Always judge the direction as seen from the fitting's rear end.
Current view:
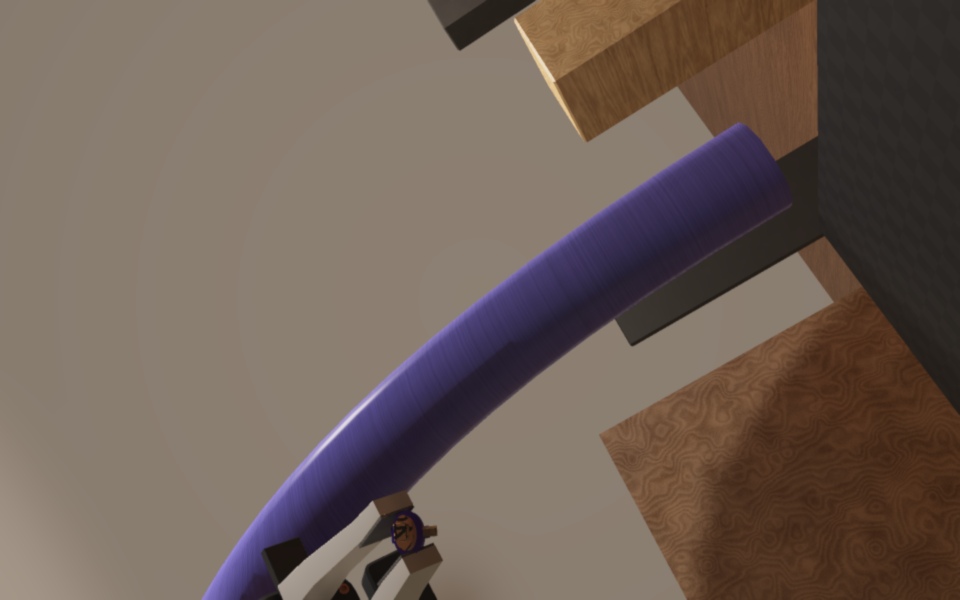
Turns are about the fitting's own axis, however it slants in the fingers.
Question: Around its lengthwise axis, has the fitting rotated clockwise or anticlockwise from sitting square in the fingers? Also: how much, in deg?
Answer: anticlockwise, 24.4°

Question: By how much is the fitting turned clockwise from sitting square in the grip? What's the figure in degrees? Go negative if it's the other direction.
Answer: -24.4
